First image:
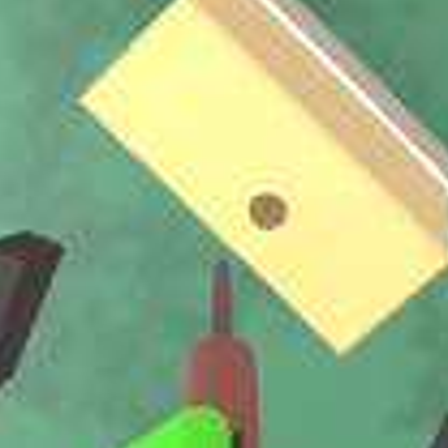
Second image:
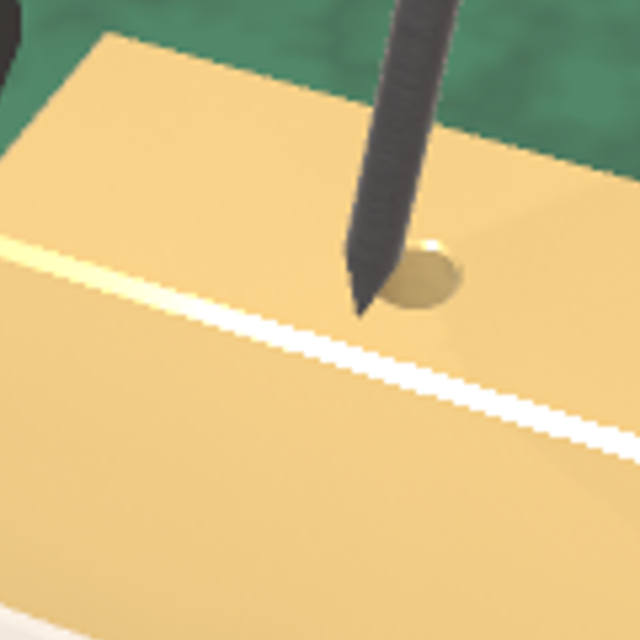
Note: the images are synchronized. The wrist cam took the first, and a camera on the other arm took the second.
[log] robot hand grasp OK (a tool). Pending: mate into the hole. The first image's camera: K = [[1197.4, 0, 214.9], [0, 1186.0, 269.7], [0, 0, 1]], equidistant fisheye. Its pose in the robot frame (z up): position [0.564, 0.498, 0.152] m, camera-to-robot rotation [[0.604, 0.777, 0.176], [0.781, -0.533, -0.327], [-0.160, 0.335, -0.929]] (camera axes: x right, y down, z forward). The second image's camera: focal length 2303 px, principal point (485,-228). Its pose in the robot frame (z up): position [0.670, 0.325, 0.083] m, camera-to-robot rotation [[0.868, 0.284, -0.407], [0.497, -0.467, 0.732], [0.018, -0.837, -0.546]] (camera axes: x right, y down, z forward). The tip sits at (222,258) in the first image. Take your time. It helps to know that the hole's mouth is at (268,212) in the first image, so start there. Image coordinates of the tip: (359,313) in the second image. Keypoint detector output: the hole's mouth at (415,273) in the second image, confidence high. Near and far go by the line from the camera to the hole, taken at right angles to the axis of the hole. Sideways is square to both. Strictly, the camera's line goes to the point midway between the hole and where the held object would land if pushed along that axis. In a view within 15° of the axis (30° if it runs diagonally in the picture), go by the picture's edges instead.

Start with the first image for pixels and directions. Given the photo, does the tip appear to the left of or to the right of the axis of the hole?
Left

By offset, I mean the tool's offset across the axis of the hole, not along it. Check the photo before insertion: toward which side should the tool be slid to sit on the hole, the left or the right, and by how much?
The right, 4 mm

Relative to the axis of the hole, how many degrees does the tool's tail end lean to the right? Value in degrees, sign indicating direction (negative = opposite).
9

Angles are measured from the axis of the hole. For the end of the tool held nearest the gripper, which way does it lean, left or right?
right

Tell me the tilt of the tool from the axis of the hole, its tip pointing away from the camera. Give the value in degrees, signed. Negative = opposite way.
0

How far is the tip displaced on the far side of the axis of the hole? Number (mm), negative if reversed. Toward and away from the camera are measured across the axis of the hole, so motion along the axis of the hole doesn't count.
10

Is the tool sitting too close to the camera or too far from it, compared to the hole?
Too far
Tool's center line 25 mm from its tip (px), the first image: (221,318)
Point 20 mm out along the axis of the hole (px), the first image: (253,247)
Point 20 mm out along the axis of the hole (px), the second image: (415,86)
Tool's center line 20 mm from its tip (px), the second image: (402,119)
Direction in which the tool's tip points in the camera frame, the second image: [-0.18, 0.82, 0.54]
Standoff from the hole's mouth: 6 mm
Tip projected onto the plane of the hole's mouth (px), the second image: (360,364)
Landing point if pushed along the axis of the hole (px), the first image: (227,249)

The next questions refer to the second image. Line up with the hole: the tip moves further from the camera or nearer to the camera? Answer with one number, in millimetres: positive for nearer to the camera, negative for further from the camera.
-10
